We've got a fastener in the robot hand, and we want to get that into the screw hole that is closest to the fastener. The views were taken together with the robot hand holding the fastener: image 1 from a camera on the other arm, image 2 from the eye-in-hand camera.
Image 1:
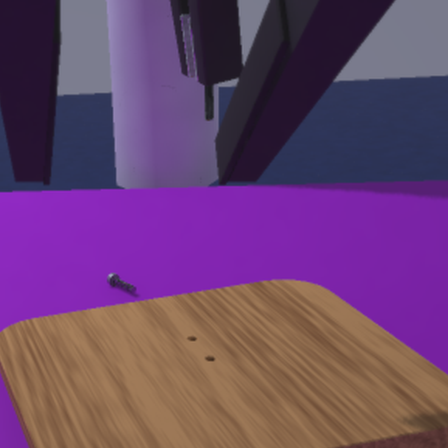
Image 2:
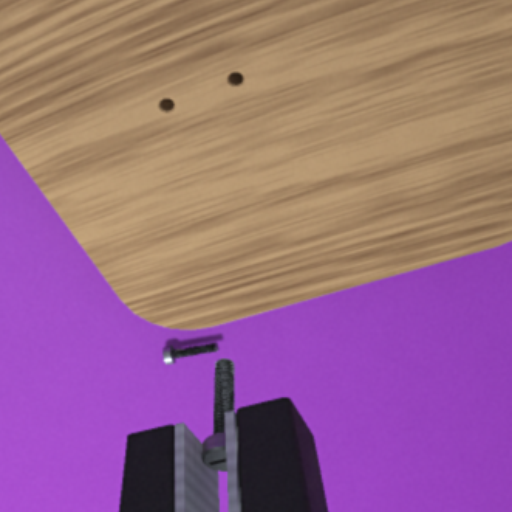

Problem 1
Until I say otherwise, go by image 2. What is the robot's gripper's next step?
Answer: It's lined up and straight, so slide it straight in.
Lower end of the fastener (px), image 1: [209, 119]
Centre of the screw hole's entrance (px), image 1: [210, 358]
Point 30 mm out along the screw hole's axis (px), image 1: [210, 279]
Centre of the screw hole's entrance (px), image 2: [235, 79]
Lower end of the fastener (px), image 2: [224, 364]
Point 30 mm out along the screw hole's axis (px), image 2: [233, 153]
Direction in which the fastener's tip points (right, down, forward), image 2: [0.06, -0.74, 0.67]
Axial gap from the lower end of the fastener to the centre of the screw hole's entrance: 83.9 mm
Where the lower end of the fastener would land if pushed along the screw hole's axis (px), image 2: [236, 79]
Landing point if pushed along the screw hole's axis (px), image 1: [210, 358]
